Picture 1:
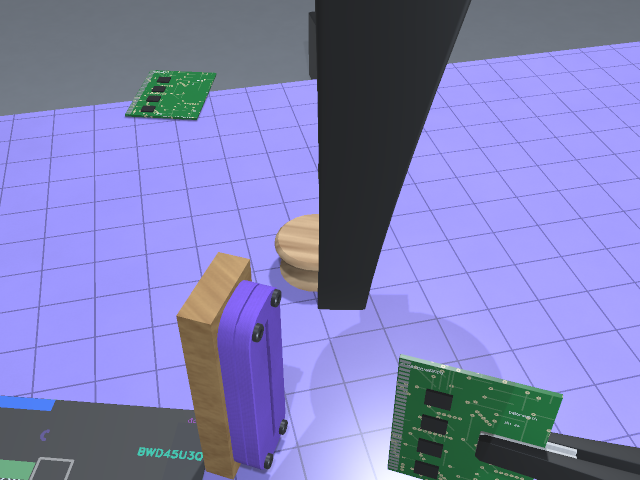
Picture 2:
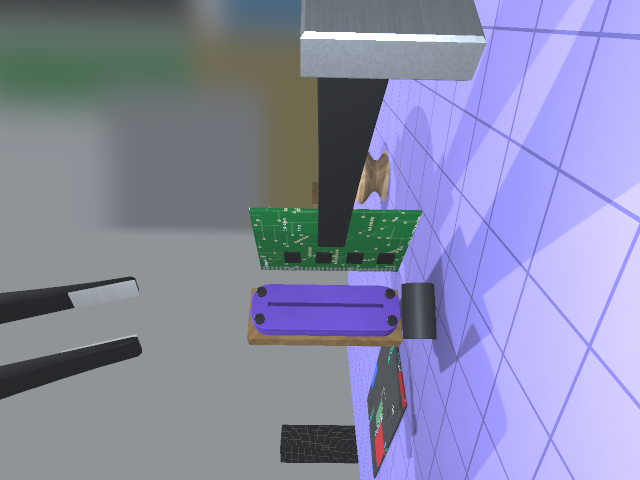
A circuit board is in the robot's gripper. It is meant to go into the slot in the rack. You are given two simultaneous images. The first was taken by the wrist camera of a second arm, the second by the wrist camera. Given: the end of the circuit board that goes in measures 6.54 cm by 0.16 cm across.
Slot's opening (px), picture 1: (270, 383)
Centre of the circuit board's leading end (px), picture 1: (393, 416)
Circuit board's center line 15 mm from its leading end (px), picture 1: (435, 427)
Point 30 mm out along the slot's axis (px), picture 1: (349, 404)
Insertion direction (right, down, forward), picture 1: [-0.95, -0.21, 0.24]
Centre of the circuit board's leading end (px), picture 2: (329, 269)
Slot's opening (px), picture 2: (325, 305)
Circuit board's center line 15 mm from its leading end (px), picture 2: (331, 254)
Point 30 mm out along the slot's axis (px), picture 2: (328, 283)
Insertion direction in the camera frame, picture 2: [-0.02, 0.50, 0.87]
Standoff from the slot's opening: 46.0 mm
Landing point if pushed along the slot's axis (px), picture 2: (325, 305)
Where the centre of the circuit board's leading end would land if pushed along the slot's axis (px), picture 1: (270, 383)

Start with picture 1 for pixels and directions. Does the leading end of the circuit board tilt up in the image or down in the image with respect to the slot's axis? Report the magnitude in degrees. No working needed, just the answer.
0°
